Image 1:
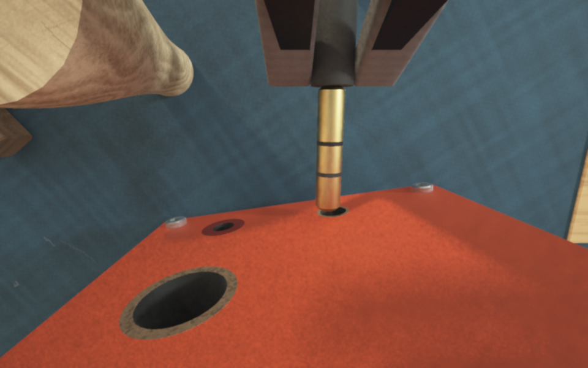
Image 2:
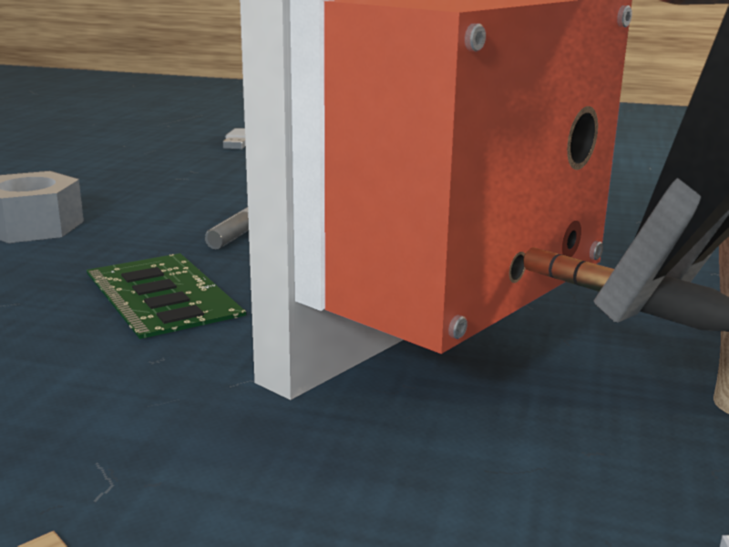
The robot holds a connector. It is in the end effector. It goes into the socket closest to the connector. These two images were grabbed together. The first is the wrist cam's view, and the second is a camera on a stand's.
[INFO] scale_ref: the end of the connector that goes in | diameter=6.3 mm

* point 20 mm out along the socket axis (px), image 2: (586, 286)
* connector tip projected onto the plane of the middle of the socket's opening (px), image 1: (328, 215)
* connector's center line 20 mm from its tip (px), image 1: (330, 130)
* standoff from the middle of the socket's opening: 2 mm
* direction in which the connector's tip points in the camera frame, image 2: [-0.66, -0.24, 0.71]
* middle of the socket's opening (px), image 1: (332, 211)
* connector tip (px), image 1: (327, 208)
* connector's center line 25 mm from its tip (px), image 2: (609, 281)

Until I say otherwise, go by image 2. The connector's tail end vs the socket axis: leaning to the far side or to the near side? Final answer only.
near side

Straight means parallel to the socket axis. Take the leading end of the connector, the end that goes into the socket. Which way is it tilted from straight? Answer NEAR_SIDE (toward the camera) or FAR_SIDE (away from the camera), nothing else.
FAR_SIDE
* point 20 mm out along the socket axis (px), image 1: (324, 137)

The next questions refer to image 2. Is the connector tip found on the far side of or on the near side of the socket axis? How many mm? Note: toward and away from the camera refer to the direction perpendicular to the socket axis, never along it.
0 mm
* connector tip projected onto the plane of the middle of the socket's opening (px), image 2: (521, 256)
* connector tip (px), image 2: (528, 258)
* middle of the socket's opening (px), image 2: (517, 267)

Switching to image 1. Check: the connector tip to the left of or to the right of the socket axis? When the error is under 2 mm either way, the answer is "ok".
ok

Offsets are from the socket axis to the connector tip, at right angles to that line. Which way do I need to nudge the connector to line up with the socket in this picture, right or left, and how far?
Right, 1 mm
